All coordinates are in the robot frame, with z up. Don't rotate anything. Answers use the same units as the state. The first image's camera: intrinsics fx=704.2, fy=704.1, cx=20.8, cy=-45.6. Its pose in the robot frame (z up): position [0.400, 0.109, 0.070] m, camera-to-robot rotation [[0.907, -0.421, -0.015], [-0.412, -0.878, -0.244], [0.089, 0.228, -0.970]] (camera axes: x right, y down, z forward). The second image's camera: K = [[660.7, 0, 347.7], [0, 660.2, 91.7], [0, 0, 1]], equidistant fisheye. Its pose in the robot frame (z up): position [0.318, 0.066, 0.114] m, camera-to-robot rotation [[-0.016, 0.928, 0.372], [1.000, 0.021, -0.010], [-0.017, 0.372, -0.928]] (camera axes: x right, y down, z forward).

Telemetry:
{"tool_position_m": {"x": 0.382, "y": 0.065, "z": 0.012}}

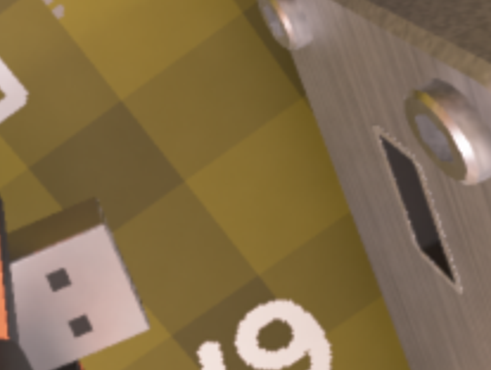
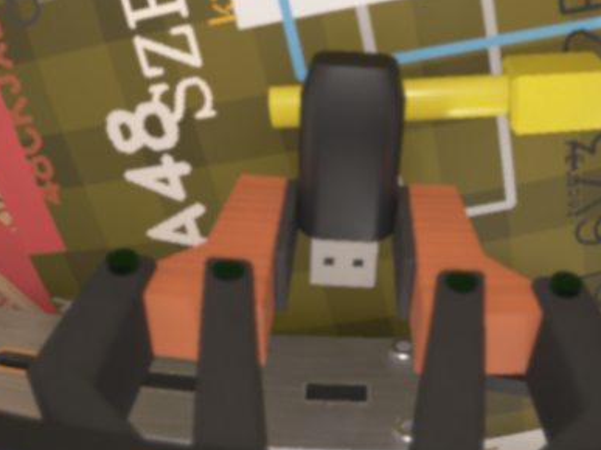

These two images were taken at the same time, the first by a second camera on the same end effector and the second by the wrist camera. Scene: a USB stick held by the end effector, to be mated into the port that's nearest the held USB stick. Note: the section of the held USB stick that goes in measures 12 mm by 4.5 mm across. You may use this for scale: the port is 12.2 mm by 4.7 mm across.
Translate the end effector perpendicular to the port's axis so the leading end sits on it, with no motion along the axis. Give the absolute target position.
{"x": 0.382, "y": 0.064, "z": 0.020}
